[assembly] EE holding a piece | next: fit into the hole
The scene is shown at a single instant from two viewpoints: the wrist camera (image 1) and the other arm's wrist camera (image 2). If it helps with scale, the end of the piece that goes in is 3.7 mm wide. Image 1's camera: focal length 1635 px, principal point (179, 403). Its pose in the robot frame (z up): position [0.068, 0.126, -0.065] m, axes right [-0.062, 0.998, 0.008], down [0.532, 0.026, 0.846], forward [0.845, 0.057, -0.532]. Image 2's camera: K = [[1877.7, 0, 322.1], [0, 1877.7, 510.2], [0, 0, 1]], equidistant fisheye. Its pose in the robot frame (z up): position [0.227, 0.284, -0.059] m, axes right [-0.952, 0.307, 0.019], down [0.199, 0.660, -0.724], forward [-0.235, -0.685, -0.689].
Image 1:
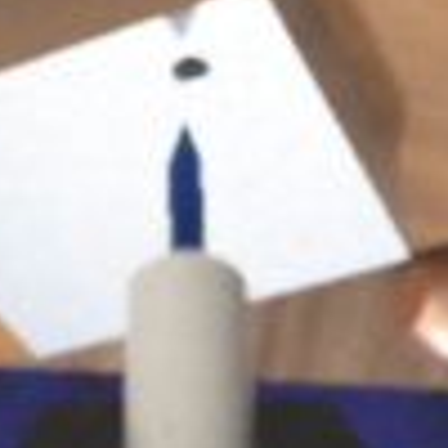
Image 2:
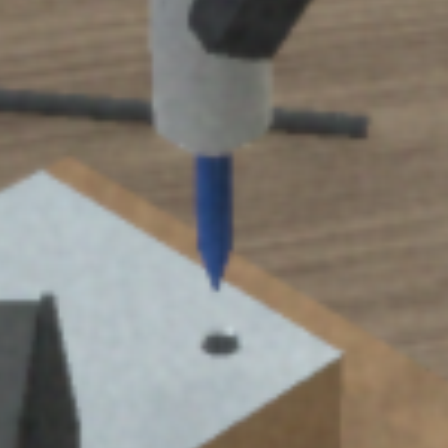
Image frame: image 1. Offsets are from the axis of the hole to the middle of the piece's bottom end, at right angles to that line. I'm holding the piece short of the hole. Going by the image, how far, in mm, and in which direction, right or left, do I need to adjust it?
0.7 mm, right

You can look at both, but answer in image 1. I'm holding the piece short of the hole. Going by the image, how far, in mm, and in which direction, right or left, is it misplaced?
0.7 mm, left
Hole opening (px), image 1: (191, 70)
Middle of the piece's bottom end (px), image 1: (184, 119)
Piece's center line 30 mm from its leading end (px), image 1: (188, 376)
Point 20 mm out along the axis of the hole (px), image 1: (194, 228)
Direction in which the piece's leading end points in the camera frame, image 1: [-0.01, -0.85, 0.53]
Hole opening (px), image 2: (220, 342)
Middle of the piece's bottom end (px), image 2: (215, 289)
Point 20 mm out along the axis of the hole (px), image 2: (217, 181)
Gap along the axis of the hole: 6.3 mm
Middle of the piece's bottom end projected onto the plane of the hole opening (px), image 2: (216, 338)
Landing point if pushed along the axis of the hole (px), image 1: (184, 72)
